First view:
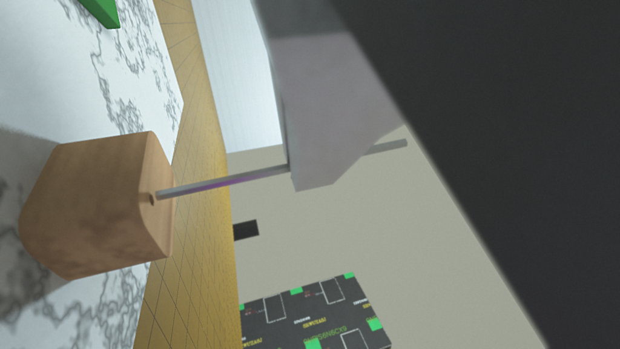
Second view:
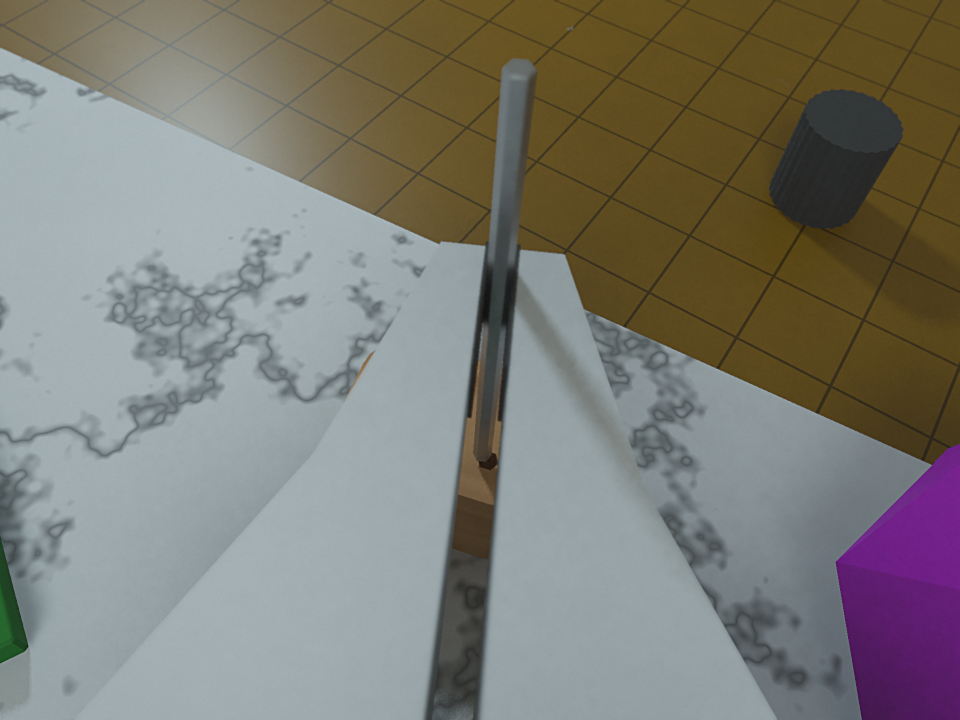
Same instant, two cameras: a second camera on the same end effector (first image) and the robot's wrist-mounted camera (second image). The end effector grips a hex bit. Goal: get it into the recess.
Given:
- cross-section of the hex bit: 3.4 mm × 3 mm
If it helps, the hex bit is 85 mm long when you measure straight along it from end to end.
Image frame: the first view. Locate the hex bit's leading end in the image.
(156, 196)

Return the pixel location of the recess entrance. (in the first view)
(151, 199)

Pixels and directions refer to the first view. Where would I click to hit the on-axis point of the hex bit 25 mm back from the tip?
(239, 178)

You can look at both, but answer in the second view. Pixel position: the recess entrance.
(487, 460)

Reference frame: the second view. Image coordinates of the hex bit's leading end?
(482, 454)

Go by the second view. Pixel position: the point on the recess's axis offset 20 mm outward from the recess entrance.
(494, 404)

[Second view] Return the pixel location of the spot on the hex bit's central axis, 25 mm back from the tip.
(488, 385)

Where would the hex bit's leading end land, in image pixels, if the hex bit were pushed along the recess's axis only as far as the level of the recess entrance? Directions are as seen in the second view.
(481, 458)

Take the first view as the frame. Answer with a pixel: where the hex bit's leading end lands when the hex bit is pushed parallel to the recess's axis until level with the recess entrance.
(152, 197)

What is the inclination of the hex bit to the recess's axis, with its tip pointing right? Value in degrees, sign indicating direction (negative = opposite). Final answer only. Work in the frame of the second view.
0

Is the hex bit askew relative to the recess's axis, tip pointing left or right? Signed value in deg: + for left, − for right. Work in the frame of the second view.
0

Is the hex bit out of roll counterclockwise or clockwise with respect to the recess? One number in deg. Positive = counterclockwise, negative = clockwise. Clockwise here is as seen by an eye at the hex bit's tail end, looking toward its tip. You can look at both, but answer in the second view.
12

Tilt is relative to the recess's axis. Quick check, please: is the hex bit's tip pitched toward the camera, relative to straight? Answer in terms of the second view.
No

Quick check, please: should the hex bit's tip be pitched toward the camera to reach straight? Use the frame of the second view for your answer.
Yes

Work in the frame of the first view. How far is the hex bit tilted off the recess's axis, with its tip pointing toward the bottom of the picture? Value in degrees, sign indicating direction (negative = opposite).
1

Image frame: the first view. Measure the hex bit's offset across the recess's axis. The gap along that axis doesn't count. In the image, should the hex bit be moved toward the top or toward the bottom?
Bottom
